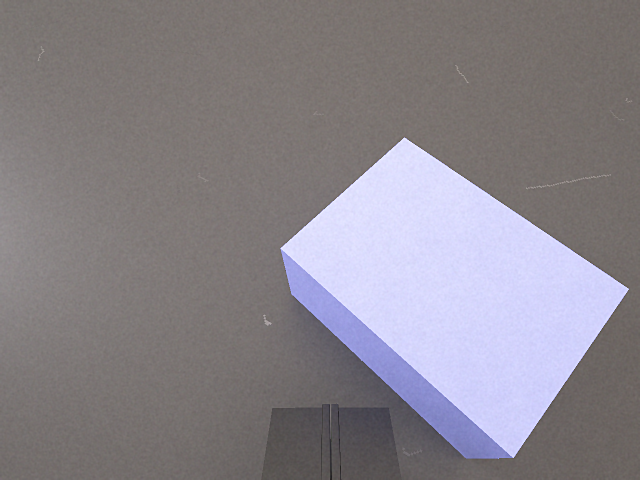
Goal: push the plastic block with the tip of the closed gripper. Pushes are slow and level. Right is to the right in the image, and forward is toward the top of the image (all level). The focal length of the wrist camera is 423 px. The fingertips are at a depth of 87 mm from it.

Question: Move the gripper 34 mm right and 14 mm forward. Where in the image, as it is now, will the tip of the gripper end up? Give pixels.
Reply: (483, 362)

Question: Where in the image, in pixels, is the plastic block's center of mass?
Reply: (434, 291)

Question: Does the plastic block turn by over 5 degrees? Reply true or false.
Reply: true
